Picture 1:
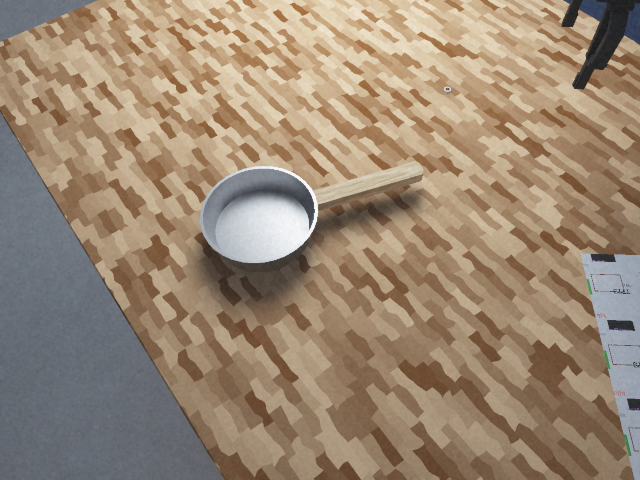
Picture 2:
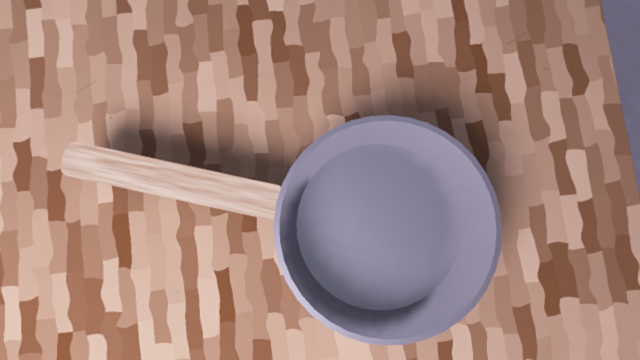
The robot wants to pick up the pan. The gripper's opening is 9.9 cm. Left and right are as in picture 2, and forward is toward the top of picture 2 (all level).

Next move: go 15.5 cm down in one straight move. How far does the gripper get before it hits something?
About 13.4 cm
